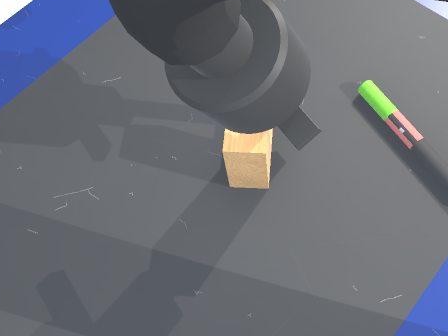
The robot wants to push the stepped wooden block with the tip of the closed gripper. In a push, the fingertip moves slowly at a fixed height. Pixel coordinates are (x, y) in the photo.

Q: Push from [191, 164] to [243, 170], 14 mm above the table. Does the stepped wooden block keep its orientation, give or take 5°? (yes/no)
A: no
